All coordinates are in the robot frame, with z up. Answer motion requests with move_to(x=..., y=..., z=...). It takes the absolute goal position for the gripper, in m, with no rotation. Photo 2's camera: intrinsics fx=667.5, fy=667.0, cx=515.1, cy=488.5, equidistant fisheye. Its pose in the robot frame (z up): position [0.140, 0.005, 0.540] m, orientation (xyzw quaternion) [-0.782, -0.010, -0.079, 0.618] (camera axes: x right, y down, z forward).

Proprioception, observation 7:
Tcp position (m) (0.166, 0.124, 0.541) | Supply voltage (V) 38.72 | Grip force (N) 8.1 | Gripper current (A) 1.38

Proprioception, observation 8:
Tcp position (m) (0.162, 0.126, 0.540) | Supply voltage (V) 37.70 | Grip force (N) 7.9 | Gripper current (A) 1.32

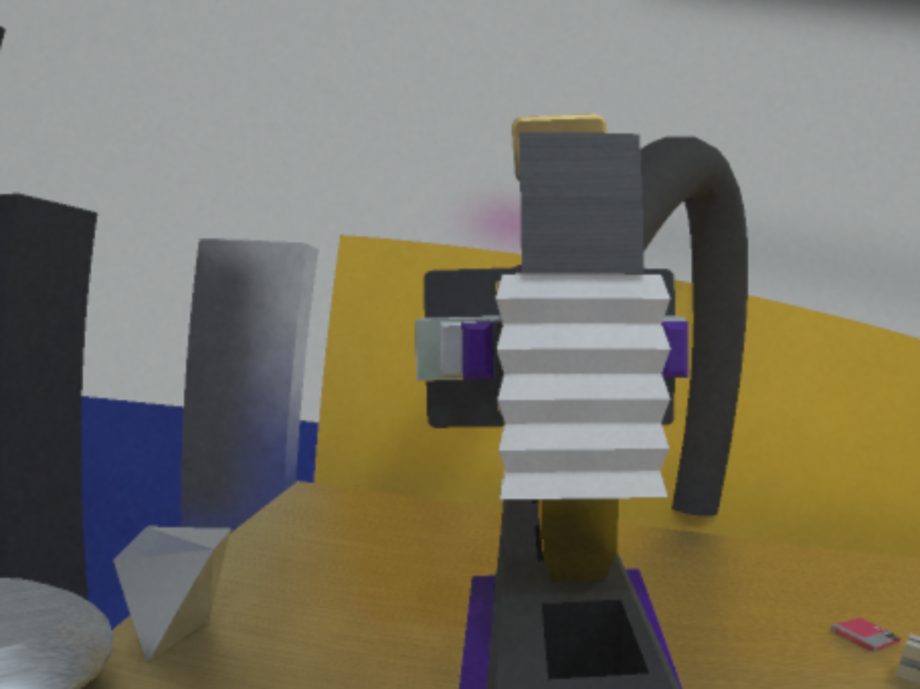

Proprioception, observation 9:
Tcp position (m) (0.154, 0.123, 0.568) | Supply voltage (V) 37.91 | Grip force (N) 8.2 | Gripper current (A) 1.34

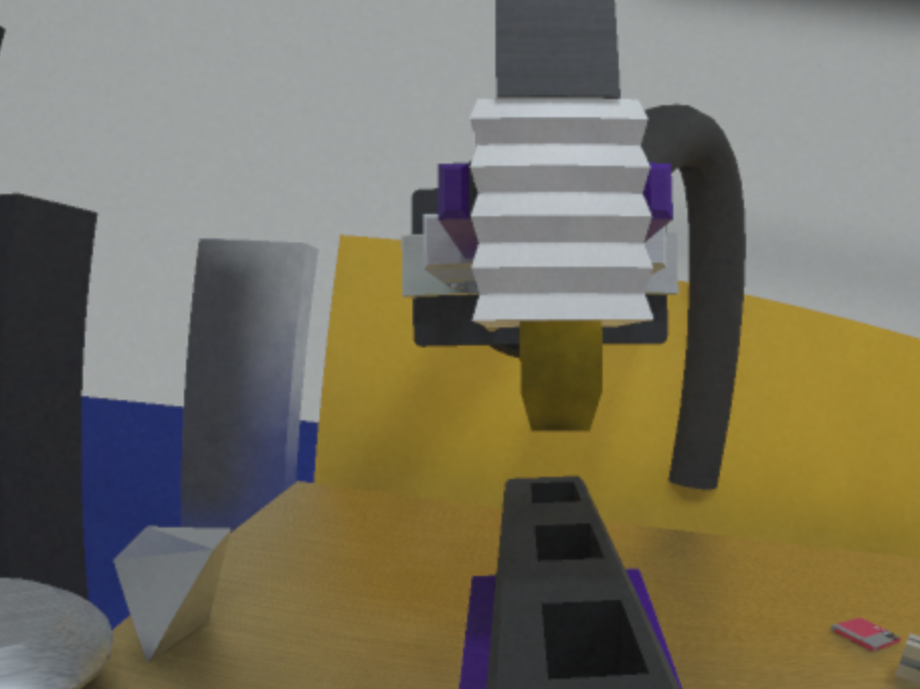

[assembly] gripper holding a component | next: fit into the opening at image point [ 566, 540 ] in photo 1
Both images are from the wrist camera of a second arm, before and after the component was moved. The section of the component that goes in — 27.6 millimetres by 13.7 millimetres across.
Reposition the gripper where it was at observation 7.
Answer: move_to(x=0.166, y=0.124, z=0.541)
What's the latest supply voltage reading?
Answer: 37.91 V
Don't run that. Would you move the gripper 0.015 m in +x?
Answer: move_to(x=0.169, y=0.123, z=0.568)
